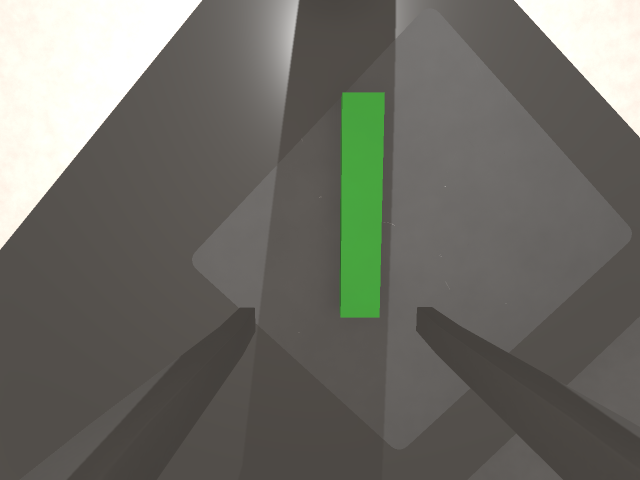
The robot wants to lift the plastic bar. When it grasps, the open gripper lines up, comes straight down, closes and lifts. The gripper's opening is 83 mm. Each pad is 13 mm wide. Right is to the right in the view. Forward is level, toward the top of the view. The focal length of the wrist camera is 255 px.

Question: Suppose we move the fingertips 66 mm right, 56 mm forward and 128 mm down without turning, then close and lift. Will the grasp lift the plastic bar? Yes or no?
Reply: No
